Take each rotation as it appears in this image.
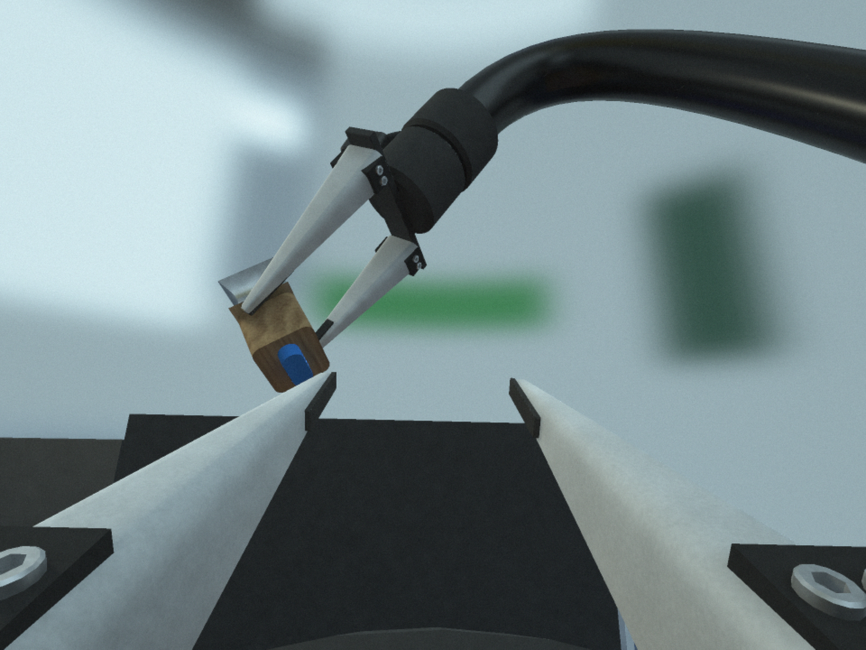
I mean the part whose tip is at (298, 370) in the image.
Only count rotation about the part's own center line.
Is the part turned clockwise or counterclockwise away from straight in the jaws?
clockwise
